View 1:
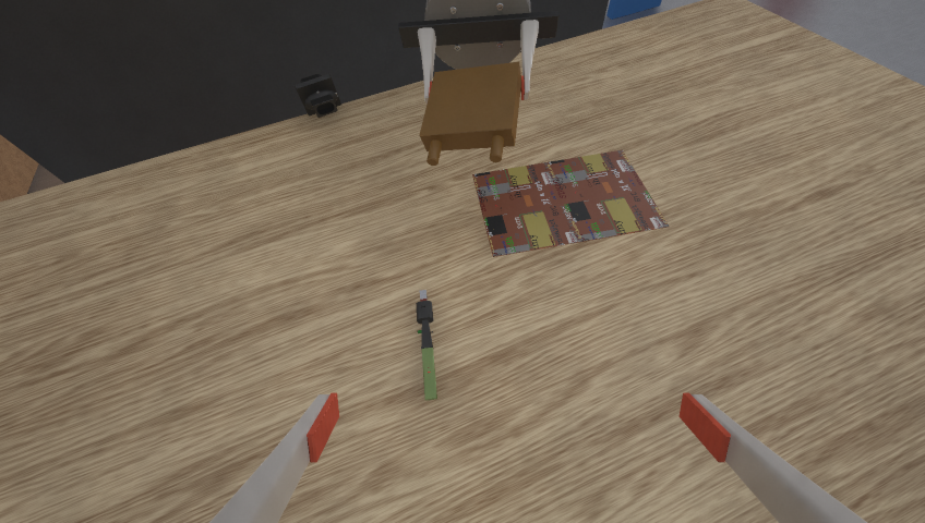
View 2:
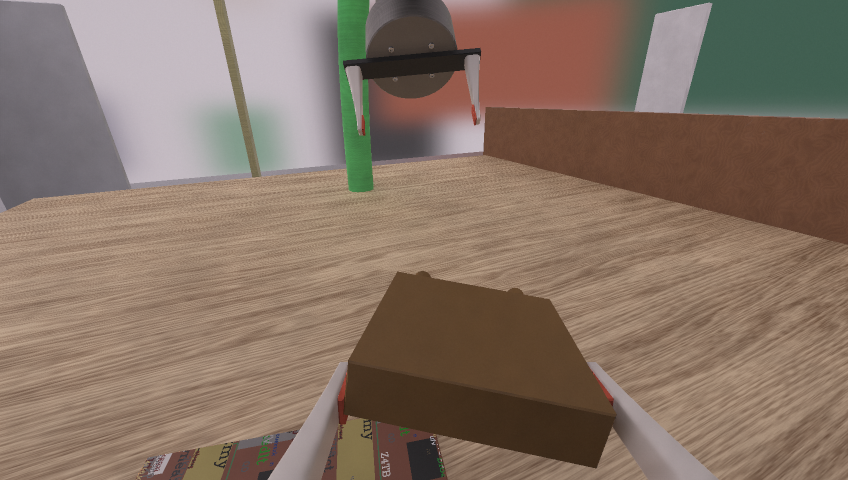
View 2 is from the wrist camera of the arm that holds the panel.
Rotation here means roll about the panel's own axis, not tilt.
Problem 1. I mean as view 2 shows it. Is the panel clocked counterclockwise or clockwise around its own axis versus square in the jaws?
clockwise

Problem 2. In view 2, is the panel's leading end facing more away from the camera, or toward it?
away

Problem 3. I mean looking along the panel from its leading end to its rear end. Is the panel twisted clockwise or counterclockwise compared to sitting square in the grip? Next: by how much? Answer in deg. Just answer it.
9° counterclockwise
